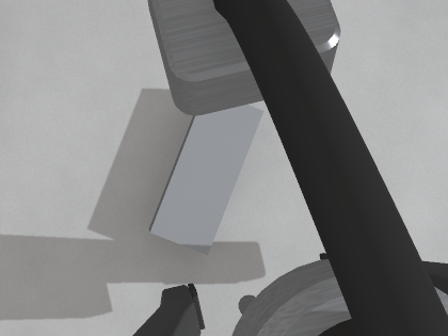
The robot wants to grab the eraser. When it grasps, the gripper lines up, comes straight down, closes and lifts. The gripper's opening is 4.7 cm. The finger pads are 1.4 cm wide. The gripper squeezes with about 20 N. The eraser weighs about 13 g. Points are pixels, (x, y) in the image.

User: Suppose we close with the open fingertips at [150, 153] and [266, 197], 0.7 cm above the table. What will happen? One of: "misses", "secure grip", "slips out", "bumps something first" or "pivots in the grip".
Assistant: secure grip
